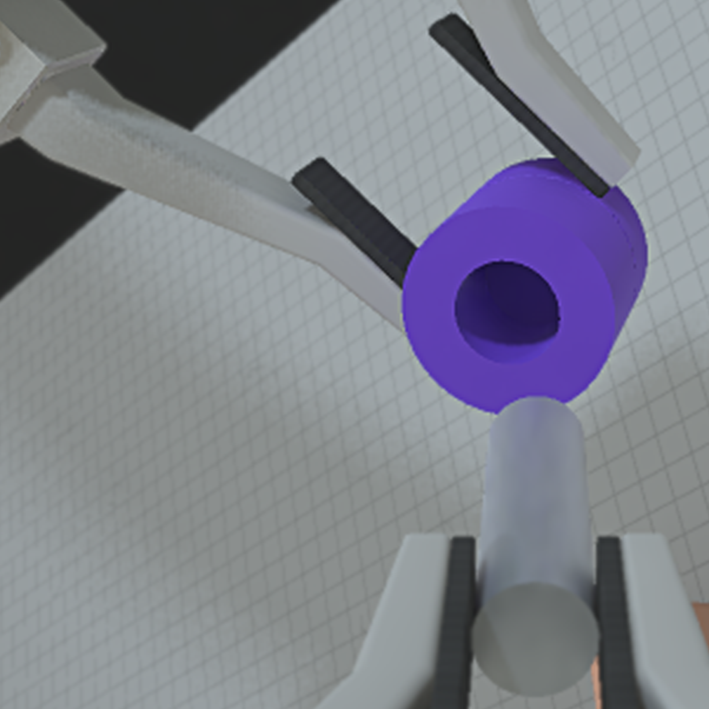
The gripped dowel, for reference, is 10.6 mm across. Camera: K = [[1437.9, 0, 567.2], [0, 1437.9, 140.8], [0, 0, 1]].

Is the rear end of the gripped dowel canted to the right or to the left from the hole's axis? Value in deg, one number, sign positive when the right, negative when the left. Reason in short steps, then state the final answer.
Tip at (536, 441)
30 mm back along its center line: (535, 583)
If it were straight, that would be at (462, 578)
The difference has a component of 71.7 px to the right
At about 10.92 px/mm, that's 71.7 / 10.92 = 6.6 mm
Its rear end leans asin(6.6 / 30) = 13° that way, so its tip points to the left
=> 13
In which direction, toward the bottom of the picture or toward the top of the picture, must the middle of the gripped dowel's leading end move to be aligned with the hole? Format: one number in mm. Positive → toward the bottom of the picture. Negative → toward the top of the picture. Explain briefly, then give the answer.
Tip at (536, 441), hole at (506, 313)
Gap along the axis ≈ 13.9 mm
Pushed straight in, it lands at (562, 393)
Its miss has a component of 76.8 px toward the bottom of the picture
Scale that way ≈ 7.97 px/mm
Offset = 76.8 / 7.97 = 9.6 mm
=> -9.6
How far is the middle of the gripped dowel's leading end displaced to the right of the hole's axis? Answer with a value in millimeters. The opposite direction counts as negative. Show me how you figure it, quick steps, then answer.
Tip at (536, 441), hole at (506, 313)
Gap along the axis ≈ 13.9 mm
Pushed straight in, it lands at (562, 393)
Its miss has a component of 55.3 px to the right
Scale that way ≈ 8.25 px/mm
Offset = 55.3 / 8.25 = 6.7 mm
=> 6.7
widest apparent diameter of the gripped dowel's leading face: 97 px
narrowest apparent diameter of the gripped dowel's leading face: 89 px
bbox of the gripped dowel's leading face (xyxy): [488, 396, 584, 486]
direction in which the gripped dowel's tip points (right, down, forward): [-0.02, -0.22, 0.98]
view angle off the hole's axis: 24°
